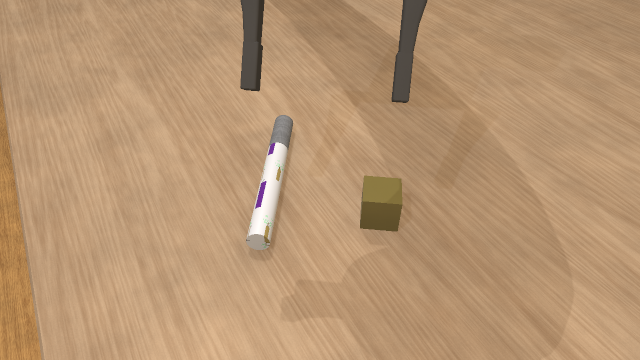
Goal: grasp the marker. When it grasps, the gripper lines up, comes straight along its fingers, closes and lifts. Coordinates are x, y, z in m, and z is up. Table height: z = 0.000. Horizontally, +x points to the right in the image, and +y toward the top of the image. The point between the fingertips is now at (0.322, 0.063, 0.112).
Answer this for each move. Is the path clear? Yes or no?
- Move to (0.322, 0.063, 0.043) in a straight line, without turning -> Yes
